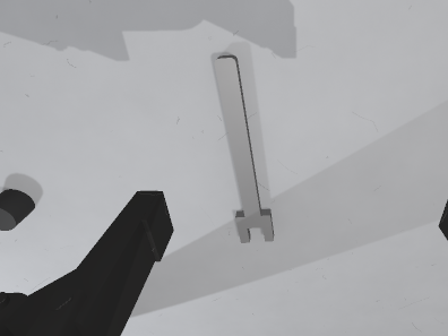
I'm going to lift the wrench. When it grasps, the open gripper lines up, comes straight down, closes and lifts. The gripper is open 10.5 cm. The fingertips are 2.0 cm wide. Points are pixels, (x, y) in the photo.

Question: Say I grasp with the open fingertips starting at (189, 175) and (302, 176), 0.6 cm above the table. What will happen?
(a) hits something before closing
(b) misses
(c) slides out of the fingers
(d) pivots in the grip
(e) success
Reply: e
